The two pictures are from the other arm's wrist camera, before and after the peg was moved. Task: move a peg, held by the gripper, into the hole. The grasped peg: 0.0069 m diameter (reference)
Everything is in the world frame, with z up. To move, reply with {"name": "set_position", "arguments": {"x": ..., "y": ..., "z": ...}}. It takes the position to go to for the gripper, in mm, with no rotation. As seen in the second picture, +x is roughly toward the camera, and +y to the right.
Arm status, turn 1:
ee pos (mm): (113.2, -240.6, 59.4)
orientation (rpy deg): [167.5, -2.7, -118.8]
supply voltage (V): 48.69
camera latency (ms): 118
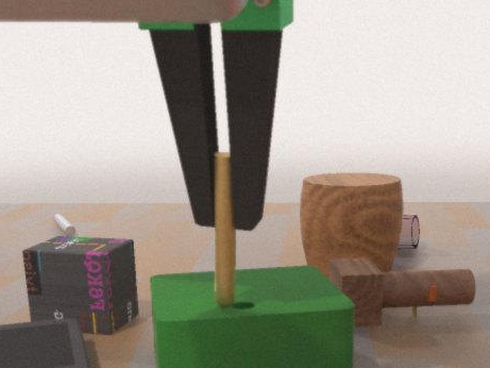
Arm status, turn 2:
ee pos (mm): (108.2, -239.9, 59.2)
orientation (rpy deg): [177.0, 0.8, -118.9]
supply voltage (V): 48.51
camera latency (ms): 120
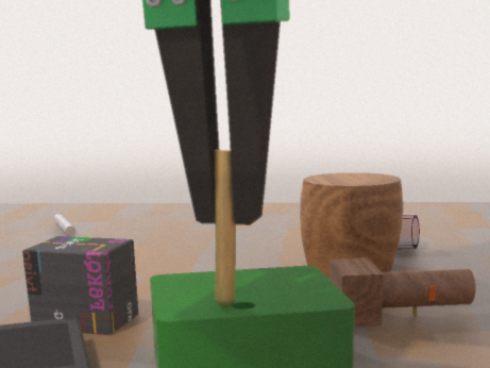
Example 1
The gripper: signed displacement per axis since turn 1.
(-5.0, 0.7, -0.2)

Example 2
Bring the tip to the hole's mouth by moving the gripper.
{"name": "set_position", "arguments": {"x": 107.4, "y": -233.6, "z": 59.0}}
